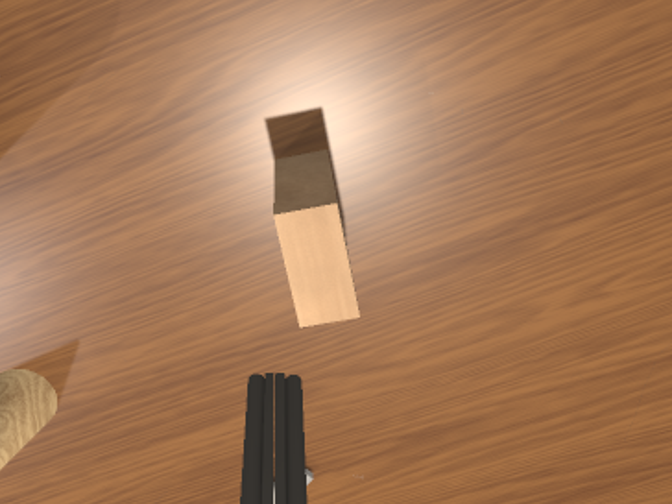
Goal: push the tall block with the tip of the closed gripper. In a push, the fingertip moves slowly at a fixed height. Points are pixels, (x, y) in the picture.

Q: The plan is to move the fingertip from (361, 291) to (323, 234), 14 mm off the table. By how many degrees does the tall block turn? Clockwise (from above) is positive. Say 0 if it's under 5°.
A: 0
